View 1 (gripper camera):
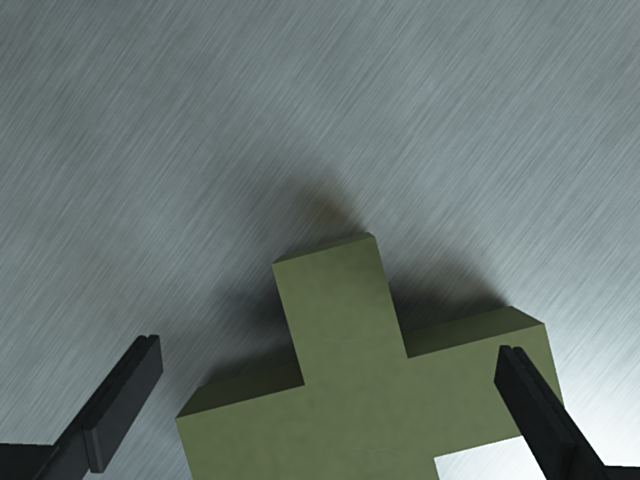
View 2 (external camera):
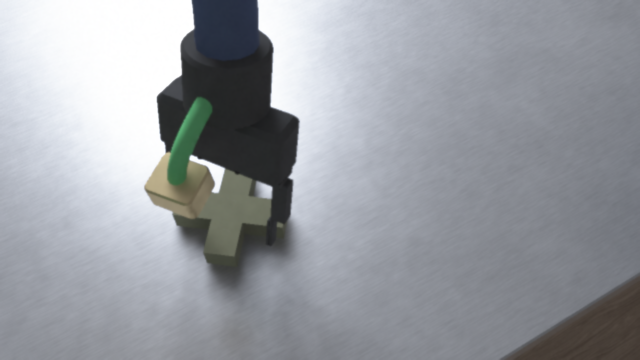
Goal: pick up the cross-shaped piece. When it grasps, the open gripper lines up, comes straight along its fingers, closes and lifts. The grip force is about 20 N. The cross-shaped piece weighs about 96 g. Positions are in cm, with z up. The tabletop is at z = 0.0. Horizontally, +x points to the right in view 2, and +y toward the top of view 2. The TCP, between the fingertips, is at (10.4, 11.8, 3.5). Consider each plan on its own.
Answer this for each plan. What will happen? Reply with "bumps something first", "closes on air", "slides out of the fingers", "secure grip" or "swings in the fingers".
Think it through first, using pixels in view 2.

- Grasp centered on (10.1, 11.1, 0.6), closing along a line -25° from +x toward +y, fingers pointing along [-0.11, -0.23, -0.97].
Open fingertips: (190, 230) and (267, 262)
Their height above the table: 0.6 cm
Way in: a finger hits the cross-shaped piece at (190, 213).
Answer: bumps something first

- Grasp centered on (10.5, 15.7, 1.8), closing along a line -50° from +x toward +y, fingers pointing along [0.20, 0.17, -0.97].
Open fingertips: (209, 169) and (260, 225)
Their height above the table: 1.8 cm
Way in: a finger hits the cross-shaped piece at (258, 224).
Answer: bumps something first
